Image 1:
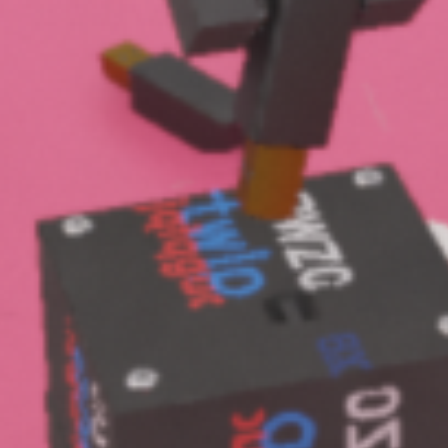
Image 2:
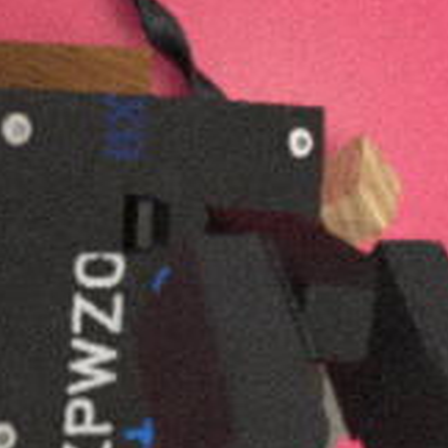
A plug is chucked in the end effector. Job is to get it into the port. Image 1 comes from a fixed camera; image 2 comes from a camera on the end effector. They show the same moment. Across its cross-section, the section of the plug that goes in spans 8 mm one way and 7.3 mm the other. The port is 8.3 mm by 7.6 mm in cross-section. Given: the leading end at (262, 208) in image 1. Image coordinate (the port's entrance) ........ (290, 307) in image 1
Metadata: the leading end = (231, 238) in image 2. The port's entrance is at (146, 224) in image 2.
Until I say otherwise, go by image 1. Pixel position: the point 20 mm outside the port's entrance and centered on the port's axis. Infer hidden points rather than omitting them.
(288, 191)
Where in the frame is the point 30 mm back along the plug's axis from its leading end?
(304, 15)
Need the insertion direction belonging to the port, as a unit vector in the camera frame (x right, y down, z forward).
[0.01, 0.84, 0.54]
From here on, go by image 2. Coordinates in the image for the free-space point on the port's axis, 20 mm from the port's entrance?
(214, 240)
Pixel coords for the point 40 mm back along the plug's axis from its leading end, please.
(330, 318)
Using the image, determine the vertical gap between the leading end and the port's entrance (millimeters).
17.9 mm
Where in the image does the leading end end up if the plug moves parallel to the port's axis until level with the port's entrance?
(170, 224)
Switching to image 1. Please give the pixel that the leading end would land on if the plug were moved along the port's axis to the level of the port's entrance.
(265, 312)
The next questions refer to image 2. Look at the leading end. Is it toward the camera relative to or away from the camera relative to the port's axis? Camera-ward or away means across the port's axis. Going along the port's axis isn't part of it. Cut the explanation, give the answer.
Away
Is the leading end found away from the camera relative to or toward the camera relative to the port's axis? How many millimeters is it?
Away, 3.8 mm
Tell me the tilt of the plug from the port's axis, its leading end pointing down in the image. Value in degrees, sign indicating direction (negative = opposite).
-8
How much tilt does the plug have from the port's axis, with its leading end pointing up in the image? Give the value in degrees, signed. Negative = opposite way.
8
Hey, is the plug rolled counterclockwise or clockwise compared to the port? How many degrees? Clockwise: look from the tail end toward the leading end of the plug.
0 degrees
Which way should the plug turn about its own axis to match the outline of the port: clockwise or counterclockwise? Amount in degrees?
0 degrees
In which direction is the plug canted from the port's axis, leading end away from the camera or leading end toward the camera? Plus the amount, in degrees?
Away, 14 degrees
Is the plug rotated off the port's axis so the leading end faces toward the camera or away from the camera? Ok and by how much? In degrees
Away, 14 degrees
